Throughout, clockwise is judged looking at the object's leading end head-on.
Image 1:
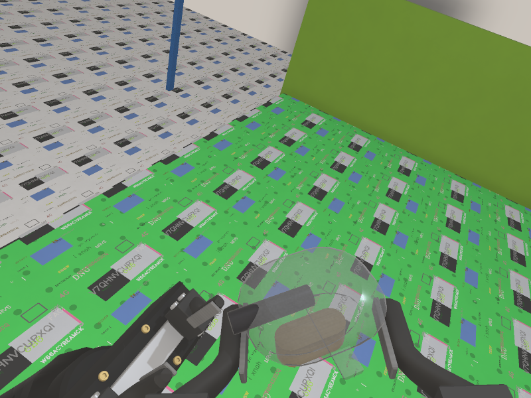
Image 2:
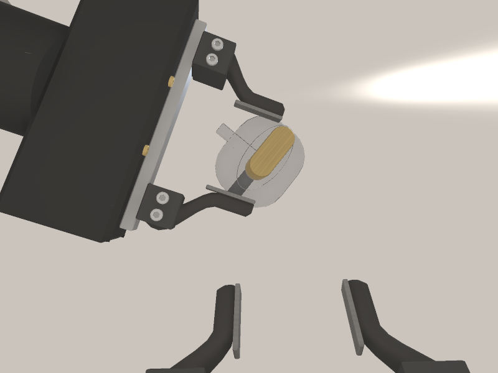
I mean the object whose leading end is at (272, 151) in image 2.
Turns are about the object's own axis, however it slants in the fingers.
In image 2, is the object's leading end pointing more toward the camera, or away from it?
Toward
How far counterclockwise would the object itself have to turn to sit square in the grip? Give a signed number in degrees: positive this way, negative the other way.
+21
